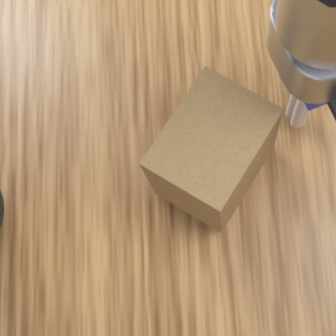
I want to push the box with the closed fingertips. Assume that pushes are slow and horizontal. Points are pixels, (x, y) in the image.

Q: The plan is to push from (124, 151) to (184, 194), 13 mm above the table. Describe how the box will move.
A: It slides, and turns counterclockwise by about 35° (seen from above).
